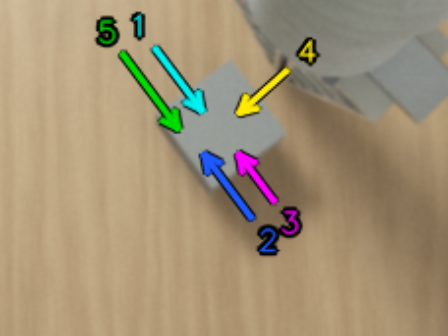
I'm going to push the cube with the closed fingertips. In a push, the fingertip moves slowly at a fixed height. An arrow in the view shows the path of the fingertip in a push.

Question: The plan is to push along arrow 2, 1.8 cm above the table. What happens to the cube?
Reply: It slides, and turns clockwise by about 25° (seen from above).
